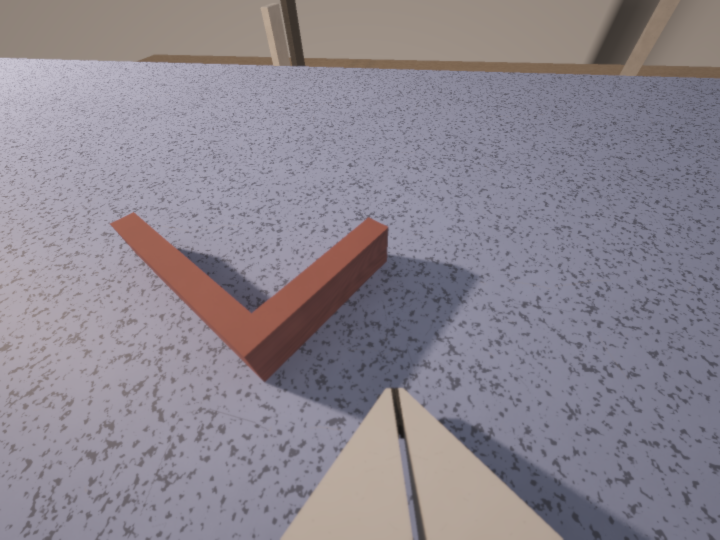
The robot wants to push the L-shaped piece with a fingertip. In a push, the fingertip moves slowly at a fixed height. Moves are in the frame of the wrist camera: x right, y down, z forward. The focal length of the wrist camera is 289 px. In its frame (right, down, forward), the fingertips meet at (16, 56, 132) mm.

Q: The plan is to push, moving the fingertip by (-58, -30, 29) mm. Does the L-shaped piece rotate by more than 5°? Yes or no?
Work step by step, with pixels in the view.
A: The push goes from (394, 393) to (283, 317).
In the view, it goes mostly left.
The center of mass is at (243, 284).
The push's line passes through the center of mass.
Pushing left, through the center of mass, slides it with almost no turn.
Answer: No
